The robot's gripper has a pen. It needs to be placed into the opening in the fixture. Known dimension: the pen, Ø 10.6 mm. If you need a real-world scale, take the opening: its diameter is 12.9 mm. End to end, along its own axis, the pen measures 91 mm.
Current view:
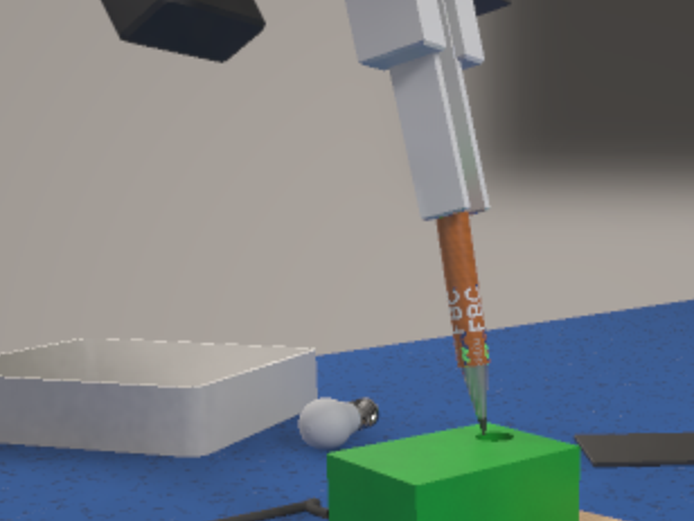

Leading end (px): [484, 435]
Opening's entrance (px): [494, 436]
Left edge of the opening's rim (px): [474, 436]
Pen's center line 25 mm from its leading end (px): [473, 359]
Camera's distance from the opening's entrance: 30.9 cm

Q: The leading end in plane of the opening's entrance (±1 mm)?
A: Yes
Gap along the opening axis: 0.2 mm
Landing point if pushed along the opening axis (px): [484, 435]
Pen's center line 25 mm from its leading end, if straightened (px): [484, 359]

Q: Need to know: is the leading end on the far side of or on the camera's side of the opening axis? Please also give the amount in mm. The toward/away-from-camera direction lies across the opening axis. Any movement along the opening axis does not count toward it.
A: Unclear from this view: somewhere between 3.0 mm to the camera's side and 11.0 mm to the far side. I'd look again from closer, or from another side.

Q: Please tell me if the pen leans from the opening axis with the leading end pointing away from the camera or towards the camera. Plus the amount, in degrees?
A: 5 degrees towards

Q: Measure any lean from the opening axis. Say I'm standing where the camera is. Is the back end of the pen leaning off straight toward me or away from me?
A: Away

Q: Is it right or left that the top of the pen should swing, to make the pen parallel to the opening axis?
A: Right

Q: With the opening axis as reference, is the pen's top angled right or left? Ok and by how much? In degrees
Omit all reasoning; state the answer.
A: 8 degrees left
